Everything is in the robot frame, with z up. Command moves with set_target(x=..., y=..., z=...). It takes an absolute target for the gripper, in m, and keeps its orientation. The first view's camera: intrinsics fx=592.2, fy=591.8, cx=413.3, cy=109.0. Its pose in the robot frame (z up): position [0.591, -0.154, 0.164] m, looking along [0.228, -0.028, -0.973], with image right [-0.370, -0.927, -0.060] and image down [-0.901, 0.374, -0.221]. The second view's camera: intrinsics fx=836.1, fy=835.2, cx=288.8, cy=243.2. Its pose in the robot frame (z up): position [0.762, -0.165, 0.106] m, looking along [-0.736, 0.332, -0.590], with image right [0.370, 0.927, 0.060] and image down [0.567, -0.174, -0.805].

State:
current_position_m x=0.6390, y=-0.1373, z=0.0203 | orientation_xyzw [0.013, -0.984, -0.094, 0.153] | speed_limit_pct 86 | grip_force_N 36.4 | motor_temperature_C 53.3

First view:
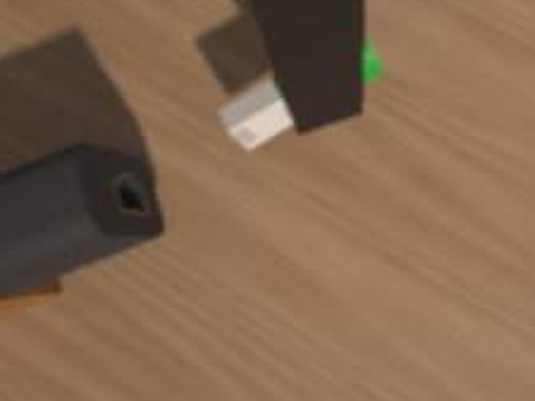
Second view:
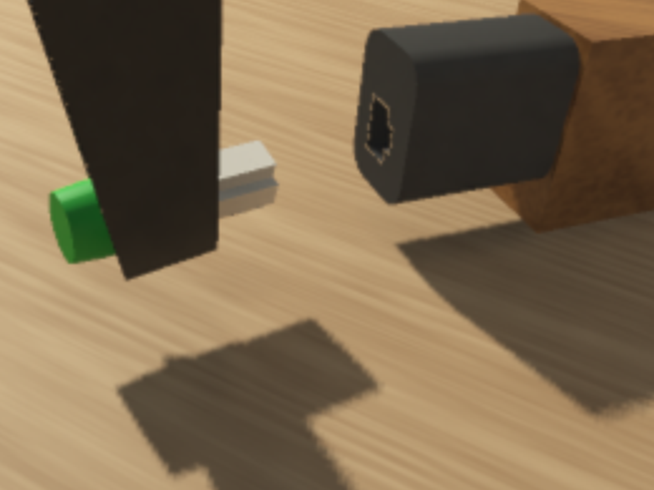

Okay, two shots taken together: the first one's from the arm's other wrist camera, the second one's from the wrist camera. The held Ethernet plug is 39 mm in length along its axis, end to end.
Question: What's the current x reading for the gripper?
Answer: 0.6390
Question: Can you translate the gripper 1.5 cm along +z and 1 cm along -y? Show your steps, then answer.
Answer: Now at x=0.6390, y=-0.1373, z=0.0203
Move by x=0.0000, y=-0.0100, z=0.0150
x: 0.6390 + 0.0000 = 0.6390
y: -0.1373 - 0.0100 = -0.1473
z: 0.0203 + 0.0150 = 0.0353
Answer: set_target(x=0.6390, y=-0.1473, z=0.0353)
